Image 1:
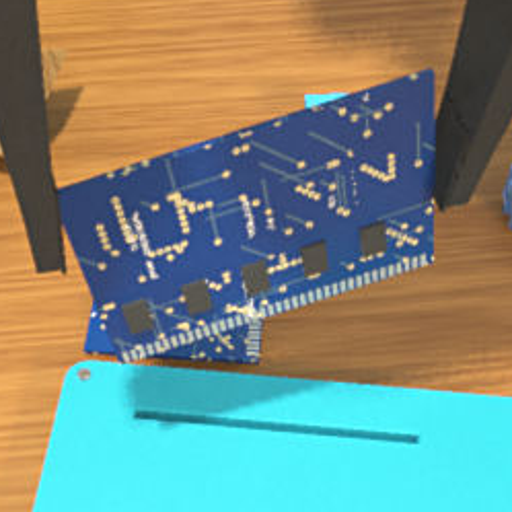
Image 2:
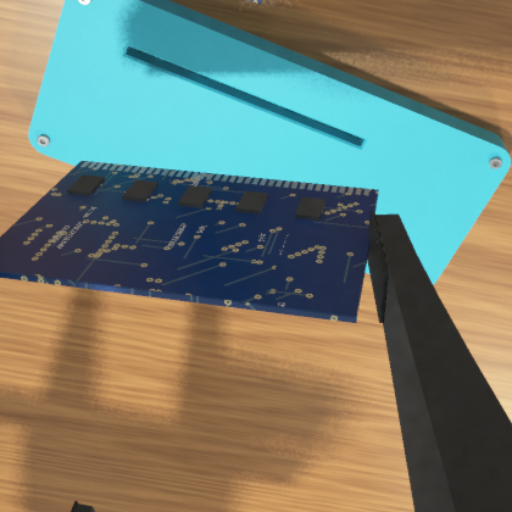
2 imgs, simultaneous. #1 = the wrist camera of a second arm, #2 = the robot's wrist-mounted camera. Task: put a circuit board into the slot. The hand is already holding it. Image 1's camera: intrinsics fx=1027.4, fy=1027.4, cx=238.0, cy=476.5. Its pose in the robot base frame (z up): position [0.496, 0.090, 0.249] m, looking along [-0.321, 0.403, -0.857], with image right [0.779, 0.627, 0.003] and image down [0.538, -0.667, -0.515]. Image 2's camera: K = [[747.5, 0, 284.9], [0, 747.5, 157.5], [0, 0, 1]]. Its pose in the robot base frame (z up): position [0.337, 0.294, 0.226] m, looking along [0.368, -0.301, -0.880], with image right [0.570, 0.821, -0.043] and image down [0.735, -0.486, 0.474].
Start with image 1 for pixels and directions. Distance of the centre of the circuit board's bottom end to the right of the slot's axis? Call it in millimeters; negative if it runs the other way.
-1.2
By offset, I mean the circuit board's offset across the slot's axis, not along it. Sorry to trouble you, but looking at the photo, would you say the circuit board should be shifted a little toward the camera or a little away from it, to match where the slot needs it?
away
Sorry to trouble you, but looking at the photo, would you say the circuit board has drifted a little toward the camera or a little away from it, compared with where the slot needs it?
toward
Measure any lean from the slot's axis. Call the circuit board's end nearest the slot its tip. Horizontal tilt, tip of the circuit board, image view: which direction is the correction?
Left
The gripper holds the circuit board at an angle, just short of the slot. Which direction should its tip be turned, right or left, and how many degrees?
Left, 9 degrees
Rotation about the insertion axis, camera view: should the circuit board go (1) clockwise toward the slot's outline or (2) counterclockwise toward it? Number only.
1
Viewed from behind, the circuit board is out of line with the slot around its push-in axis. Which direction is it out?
Counterclockwise
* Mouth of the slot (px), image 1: (275, 425)
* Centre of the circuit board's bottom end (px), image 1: (276, 311)
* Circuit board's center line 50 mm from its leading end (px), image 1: (244, 144)
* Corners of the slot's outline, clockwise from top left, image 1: (136, 408), (416, 433), (416, 442), (134, 416)
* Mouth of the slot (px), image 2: (247, 98)
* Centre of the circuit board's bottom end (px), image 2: (225, 177)
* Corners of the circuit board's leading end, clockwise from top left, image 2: (87, 160), (371, 188), (371, 194), (88, 166)
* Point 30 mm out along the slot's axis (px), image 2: (238, 141)
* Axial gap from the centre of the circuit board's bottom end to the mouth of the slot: 49.5 mm
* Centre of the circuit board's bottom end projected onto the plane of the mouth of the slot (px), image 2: (243, 99)
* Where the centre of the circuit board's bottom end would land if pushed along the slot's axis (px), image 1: (270, 427)
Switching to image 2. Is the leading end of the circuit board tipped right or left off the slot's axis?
Right
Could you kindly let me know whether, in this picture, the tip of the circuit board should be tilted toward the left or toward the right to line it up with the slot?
The tip should be tilted toward the left.
